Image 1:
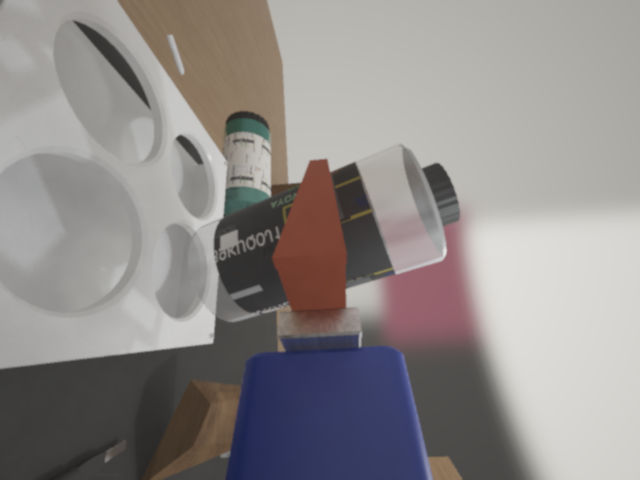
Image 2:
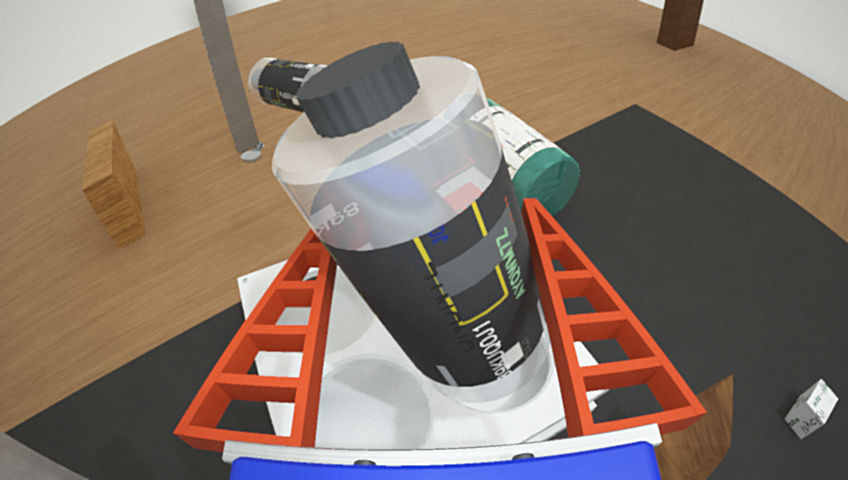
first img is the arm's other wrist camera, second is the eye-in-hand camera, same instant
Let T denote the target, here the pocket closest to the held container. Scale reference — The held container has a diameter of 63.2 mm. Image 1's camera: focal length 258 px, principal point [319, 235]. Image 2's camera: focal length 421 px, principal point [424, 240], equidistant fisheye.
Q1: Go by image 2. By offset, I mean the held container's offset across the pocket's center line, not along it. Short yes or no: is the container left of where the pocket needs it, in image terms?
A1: Yes
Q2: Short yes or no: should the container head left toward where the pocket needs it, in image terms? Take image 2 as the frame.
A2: No
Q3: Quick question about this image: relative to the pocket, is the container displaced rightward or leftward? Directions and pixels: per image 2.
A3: It's displaced leftward.
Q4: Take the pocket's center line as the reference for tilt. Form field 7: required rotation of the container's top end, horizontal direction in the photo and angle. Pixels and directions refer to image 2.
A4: Right, 18.7°
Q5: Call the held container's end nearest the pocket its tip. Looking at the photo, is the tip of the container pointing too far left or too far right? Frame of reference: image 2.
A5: It's pointing too far right.
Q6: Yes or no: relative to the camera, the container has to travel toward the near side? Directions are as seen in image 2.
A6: No
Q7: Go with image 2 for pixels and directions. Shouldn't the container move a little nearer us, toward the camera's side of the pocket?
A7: No
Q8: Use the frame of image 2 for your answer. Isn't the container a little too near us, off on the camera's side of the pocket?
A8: Yes
